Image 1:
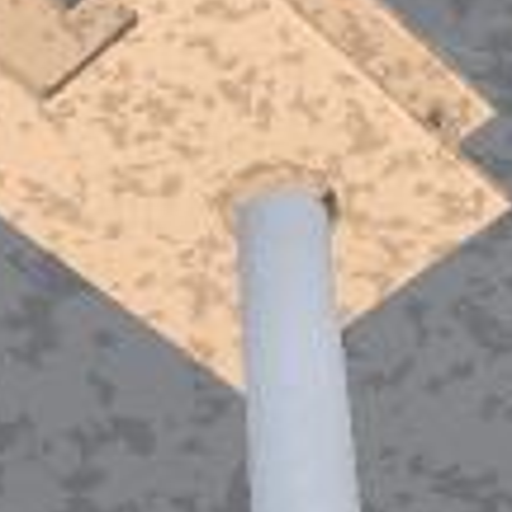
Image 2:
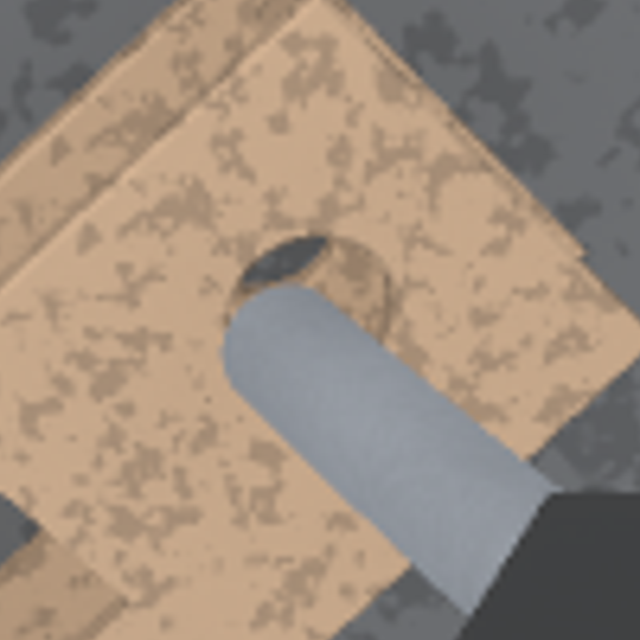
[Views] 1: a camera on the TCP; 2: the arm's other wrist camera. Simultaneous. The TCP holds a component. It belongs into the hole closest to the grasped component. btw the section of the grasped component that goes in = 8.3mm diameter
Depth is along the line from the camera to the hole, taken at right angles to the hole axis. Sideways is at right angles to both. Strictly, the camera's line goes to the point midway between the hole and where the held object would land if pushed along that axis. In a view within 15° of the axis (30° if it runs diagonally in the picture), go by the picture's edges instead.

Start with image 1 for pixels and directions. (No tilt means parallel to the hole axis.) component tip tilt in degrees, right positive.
-4

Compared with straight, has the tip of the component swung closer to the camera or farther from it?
closer

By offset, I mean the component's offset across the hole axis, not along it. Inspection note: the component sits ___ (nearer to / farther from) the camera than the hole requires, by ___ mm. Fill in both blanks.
Nearer to, 3 mm
